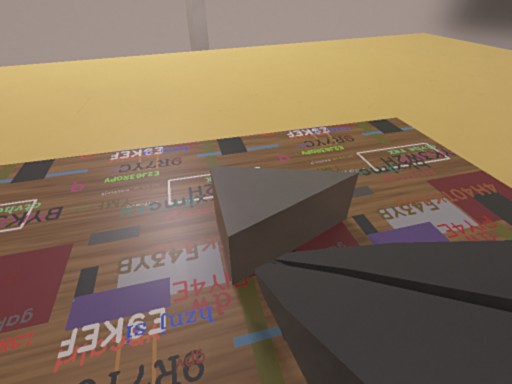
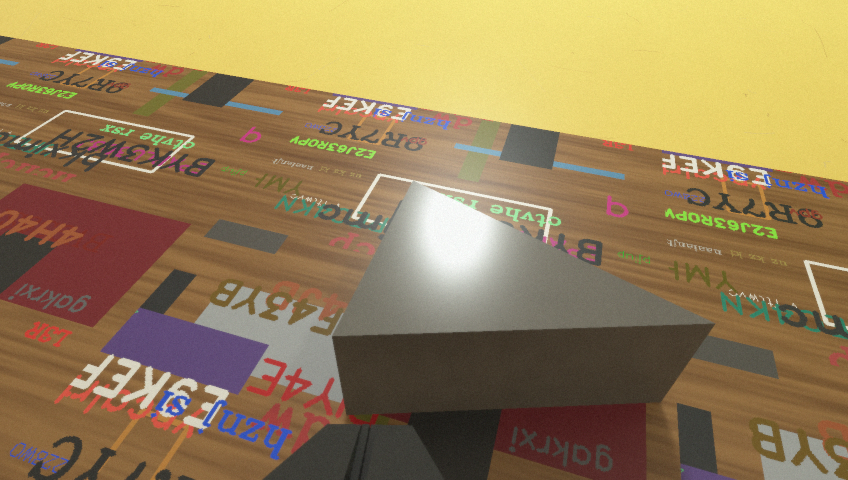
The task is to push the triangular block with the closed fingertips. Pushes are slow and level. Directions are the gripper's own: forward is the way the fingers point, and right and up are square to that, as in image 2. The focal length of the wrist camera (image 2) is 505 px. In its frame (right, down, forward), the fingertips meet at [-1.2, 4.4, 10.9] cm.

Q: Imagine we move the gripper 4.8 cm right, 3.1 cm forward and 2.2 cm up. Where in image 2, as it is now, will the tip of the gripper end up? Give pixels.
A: [561, 308]

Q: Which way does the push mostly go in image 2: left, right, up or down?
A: right

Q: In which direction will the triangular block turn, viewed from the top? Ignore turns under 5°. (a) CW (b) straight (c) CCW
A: c

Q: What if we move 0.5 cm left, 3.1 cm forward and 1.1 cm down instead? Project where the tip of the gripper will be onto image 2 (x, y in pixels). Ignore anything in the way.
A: [362, 421]

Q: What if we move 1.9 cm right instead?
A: [457, 446]
